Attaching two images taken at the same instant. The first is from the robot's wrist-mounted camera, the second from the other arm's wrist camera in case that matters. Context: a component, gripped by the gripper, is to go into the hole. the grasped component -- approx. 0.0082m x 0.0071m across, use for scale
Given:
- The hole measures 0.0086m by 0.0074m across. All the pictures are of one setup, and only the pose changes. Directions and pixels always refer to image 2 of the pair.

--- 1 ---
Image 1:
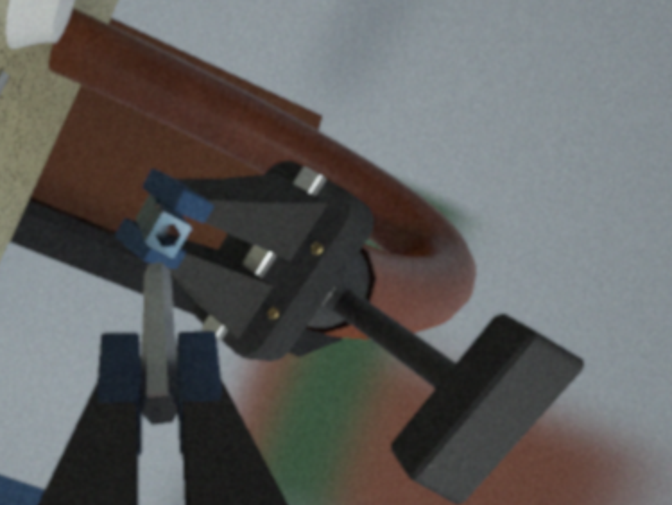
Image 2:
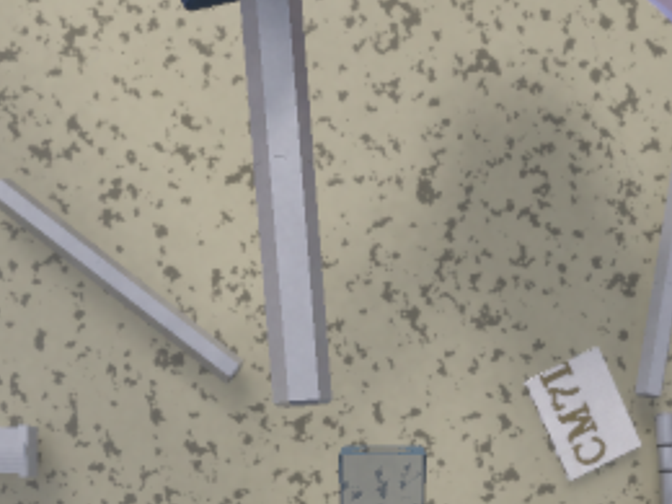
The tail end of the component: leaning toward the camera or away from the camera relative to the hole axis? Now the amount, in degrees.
Away, 6°
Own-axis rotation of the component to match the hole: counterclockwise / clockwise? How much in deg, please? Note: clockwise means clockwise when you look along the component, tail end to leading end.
Clockwise, 8°
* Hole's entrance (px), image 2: [382, 450]
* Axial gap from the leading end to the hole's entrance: 6.4 mm

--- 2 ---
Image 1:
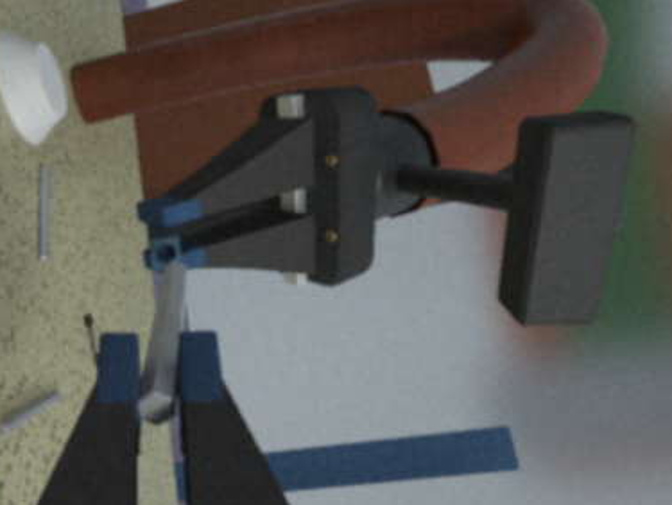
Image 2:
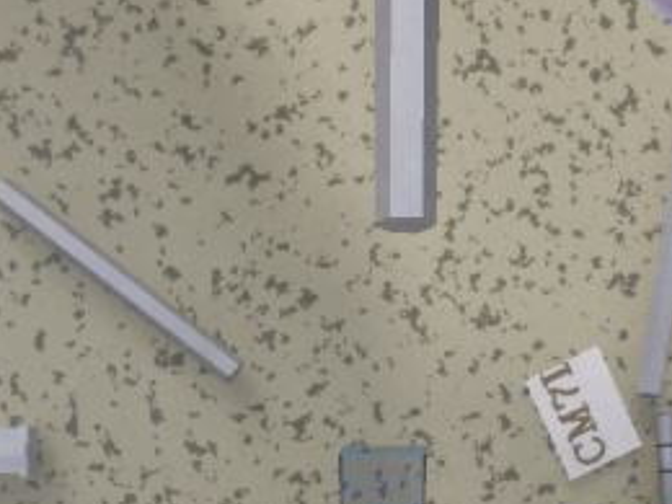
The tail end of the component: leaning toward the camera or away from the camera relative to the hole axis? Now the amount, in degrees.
Away, 5°
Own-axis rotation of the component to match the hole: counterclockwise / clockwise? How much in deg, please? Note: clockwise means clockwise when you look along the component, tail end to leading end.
0°
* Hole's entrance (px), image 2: [382, 450]
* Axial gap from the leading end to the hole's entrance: 29.6 mm

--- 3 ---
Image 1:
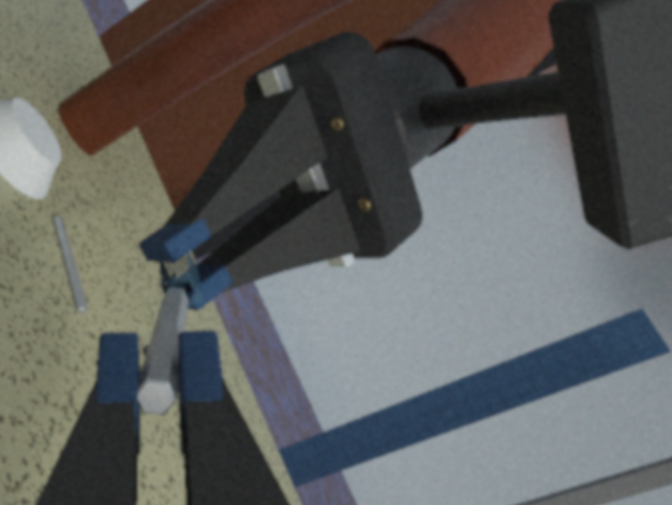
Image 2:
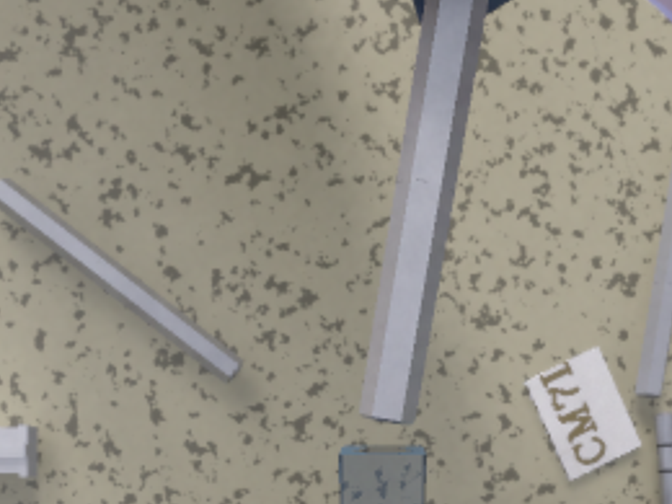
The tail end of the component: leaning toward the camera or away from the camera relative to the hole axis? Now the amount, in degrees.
Away, 1°
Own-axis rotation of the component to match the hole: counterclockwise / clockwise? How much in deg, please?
Counterclockwise, 2°
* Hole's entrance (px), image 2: [382, 450]
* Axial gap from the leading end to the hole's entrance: 3.9 mm

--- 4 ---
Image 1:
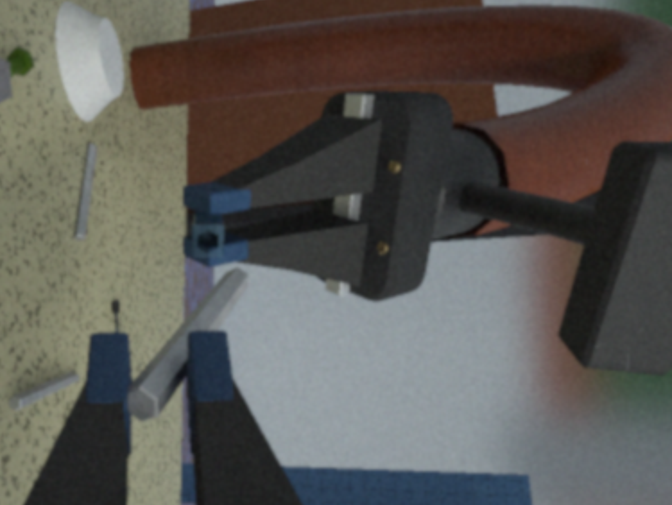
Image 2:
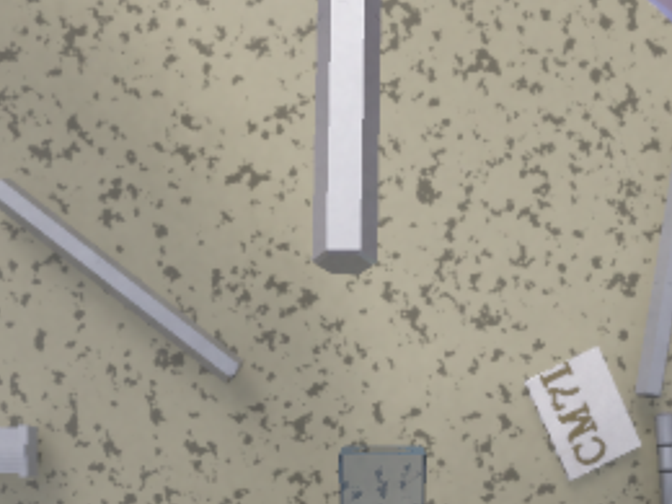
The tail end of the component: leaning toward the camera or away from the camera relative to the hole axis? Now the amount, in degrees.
Away, 16°
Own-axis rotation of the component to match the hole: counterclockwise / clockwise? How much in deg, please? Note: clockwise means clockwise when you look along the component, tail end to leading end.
0°
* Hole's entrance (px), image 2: [382, 450]
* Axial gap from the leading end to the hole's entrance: 24.2 mm

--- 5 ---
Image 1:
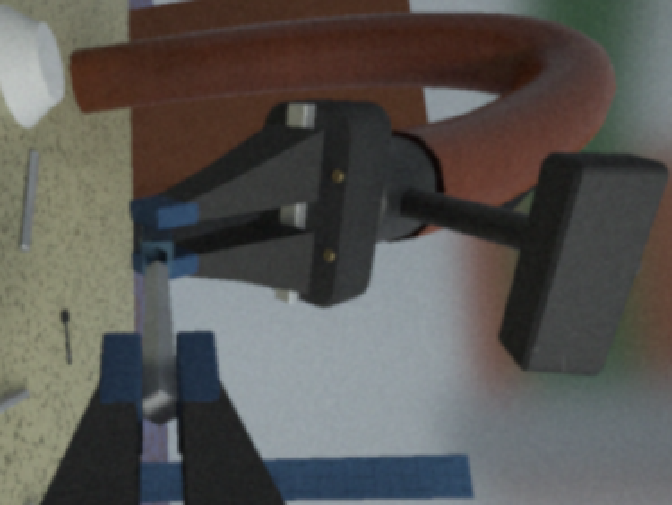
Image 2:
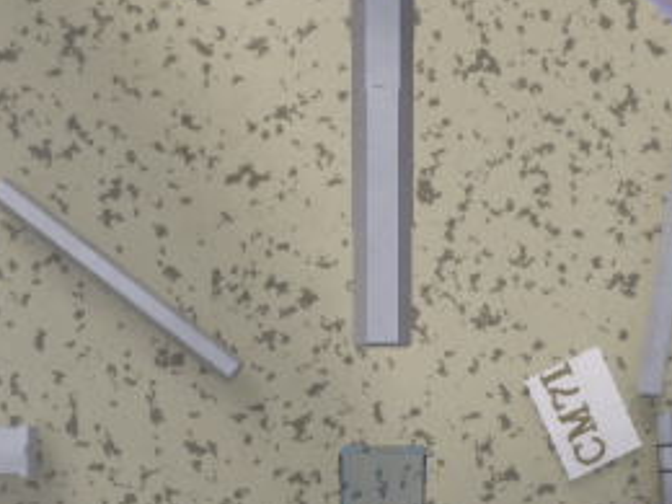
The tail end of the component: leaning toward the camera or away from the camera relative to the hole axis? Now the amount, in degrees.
0°
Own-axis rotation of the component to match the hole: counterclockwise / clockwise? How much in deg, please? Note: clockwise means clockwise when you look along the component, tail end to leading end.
0°
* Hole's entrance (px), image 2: [382, 450]
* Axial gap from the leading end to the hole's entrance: 14.3 mm

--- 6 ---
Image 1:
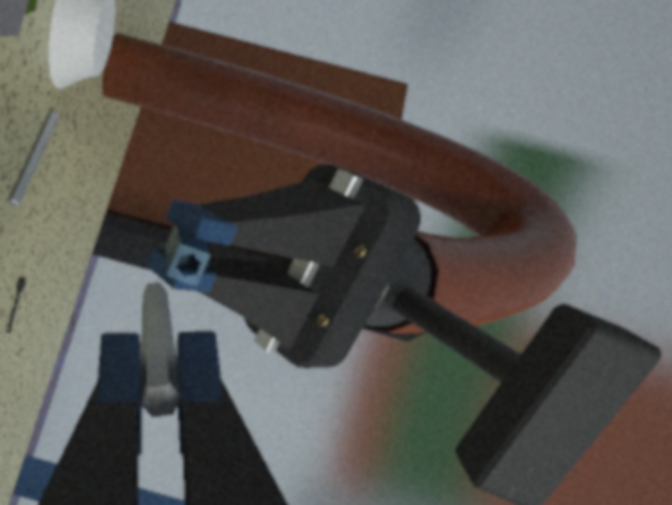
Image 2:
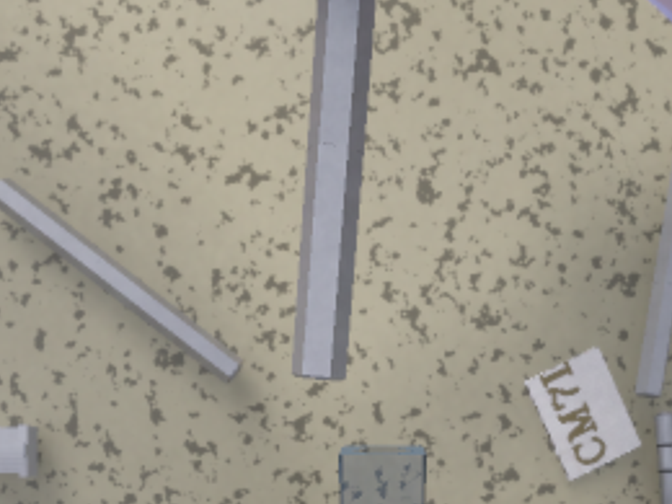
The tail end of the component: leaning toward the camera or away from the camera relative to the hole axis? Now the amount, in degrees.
Away, 1°
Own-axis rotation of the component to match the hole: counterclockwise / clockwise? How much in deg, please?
Counterclockwise, 1°
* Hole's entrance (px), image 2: [382, 450]
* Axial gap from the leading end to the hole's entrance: 9.7 mm
